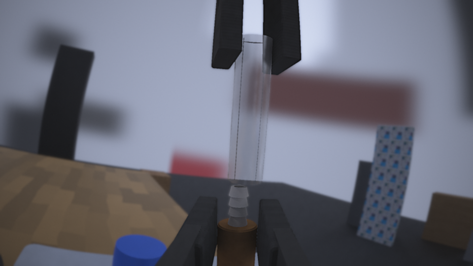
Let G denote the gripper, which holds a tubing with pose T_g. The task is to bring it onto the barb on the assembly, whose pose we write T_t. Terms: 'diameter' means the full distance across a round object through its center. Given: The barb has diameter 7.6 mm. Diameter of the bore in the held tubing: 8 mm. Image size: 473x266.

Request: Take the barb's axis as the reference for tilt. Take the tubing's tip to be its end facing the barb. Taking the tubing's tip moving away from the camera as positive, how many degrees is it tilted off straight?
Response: 9°
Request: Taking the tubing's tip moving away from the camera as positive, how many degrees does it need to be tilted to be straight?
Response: -9°
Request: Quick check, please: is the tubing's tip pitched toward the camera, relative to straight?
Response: No
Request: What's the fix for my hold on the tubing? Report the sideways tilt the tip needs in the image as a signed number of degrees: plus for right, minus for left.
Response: 2°
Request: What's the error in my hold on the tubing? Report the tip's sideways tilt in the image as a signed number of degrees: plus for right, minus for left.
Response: -2°
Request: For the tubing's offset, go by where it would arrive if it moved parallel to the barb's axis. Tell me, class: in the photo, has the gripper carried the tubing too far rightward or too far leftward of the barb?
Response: It has carried it too far rightward.
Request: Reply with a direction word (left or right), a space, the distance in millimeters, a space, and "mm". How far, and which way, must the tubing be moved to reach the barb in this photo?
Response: left 2.1 mm
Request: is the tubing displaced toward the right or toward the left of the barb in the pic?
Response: toward the right
